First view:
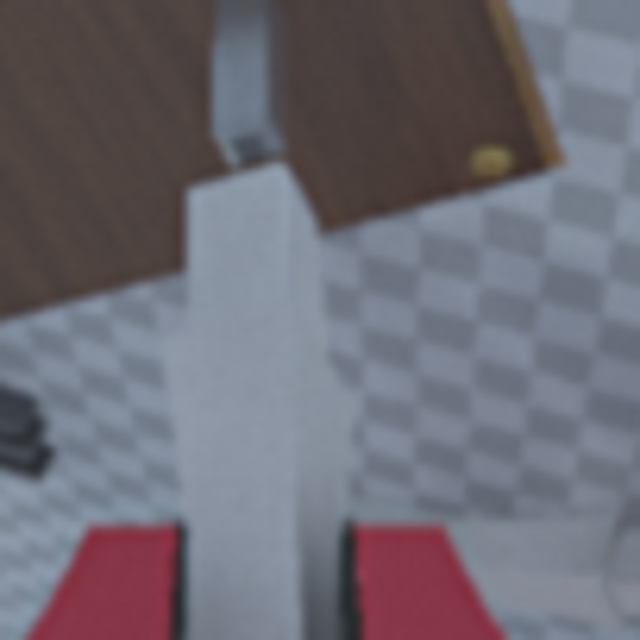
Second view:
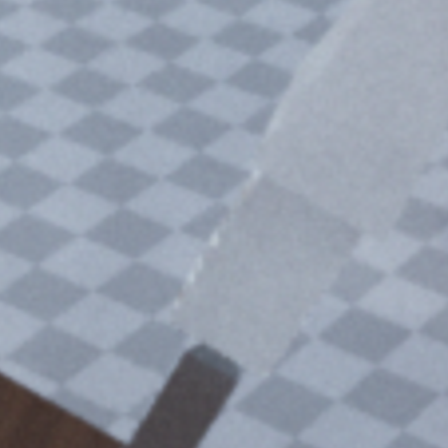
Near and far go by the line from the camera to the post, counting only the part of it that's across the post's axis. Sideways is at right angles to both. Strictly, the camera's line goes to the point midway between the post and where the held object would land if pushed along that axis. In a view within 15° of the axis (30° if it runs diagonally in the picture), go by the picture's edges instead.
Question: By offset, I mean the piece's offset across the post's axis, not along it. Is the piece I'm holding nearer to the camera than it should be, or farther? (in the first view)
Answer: It's farther than it should be.

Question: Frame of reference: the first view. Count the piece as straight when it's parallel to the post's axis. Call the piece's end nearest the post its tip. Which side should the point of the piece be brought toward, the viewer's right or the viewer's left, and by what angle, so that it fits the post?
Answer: The viewer's right, 2°

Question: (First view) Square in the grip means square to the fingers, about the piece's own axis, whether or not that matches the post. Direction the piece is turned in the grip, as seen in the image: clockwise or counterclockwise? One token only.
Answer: counterclockwise

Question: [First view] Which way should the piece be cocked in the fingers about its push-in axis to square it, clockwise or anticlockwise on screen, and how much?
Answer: clockwise, 21°

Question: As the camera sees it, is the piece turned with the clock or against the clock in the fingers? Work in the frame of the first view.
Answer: against
